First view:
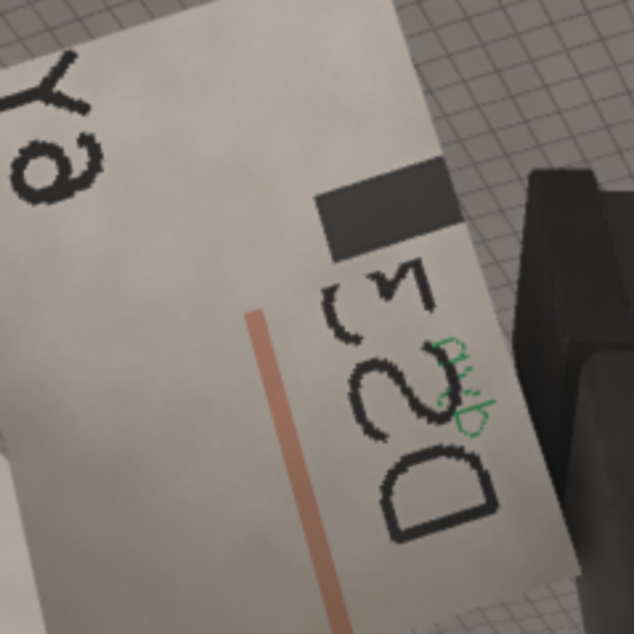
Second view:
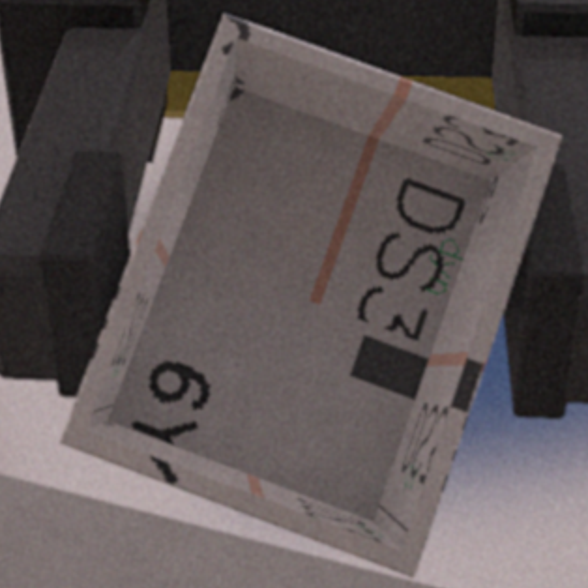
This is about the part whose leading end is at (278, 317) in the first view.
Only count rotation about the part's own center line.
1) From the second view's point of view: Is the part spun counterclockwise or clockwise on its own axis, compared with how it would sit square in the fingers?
clockwise

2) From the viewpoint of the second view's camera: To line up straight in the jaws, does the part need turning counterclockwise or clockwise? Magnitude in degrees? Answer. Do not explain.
18.0° counterclockwise

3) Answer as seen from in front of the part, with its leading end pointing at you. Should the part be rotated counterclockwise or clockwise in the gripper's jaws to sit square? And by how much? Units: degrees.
18.0° counterclockwise

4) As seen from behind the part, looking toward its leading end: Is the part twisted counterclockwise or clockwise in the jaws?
counterclockwise
